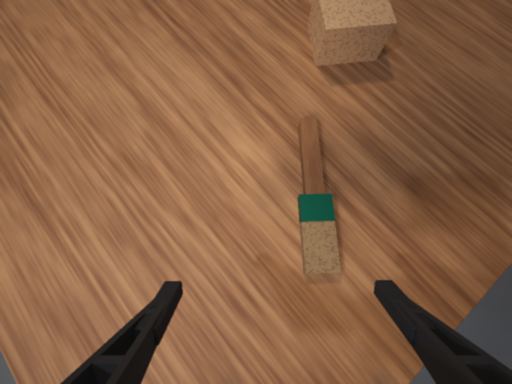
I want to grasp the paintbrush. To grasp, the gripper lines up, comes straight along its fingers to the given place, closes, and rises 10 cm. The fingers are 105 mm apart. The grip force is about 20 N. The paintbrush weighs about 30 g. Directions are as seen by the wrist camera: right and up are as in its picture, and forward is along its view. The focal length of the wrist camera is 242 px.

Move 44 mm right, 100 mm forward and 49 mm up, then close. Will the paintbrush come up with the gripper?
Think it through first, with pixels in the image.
Open fingertips: (259, 196) and (368, 195)
Their height above the table: 7 mm
Way in: clear.
The fingers overlap it by 8 mm from their tips.
Width at the pads: 30 mm
Once gripped, the pads press on it head-on.
Weight: about 30 g
Center of mass: (314, 196)
The pads can hold that.
Answer: Yes
